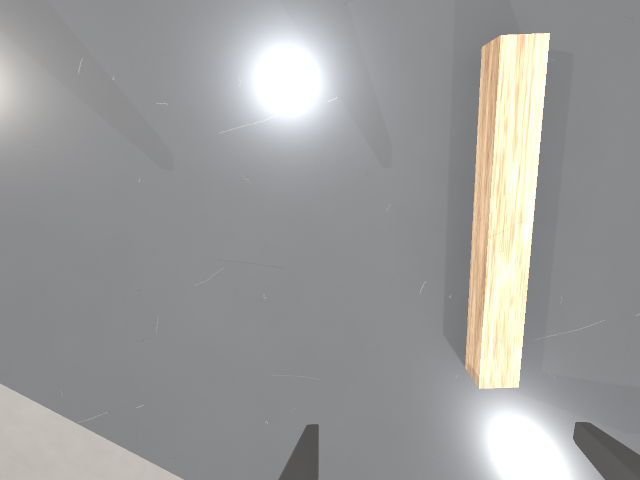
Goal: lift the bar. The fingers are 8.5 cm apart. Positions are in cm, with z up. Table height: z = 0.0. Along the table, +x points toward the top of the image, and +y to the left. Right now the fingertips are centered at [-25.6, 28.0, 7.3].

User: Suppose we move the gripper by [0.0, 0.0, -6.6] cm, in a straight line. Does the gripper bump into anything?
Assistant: Yes
